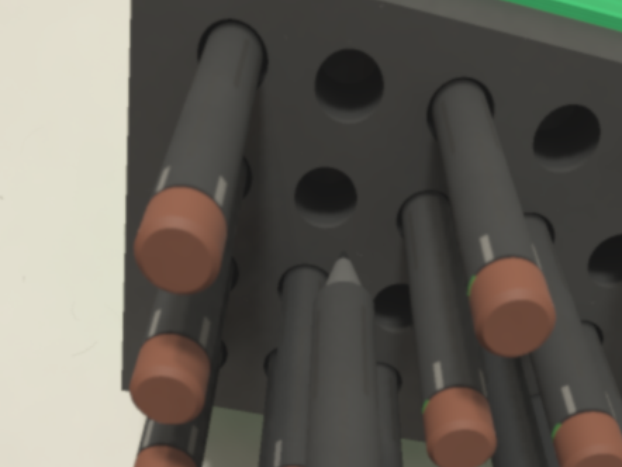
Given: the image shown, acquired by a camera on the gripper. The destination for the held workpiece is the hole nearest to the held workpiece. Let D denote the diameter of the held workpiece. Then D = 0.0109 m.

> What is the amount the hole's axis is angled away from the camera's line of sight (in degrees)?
25
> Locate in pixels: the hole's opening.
(325,198)
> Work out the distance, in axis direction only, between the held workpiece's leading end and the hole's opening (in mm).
24.2
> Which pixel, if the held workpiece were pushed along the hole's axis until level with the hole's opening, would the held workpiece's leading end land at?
(343,196)
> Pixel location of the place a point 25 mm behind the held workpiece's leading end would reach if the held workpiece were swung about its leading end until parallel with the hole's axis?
(343,325)
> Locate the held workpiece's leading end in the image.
(343,253)
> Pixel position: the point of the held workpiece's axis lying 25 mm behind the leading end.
(343,325)
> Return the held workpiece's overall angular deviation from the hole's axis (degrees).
0
